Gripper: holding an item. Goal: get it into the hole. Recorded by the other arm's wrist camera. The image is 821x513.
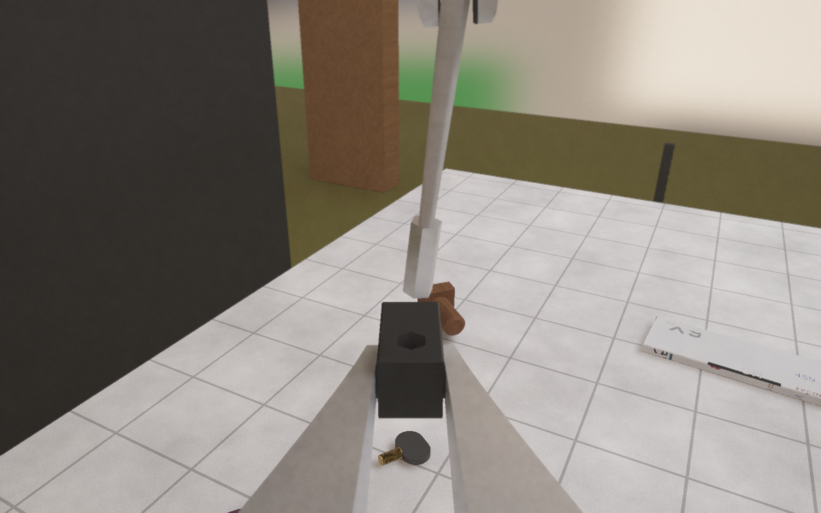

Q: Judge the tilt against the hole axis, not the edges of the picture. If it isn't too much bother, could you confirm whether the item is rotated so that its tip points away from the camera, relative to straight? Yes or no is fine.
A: Yes
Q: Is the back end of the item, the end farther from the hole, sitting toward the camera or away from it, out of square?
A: Toward the camera
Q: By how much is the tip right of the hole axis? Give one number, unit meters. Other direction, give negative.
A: +0.001
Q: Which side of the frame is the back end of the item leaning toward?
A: Right
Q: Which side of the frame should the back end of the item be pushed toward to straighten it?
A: Left
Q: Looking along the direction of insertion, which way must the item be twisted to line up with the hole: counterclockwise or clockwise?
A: counterclockwise
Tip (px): (417, 291)
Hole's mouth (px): (411, 340)
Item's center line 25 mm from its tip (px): (429, 201)
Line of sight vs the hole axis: 56°
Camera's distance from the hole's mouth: 15.8 cm
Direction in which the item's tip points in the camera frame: [-0.11, 0.87, 0.48]
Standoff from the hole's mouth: 0.015 m
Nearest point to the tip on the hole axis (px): (411, 292)
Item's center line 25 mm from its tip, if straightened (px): (417, 198)
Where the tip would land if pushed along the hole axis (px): (417, 339)
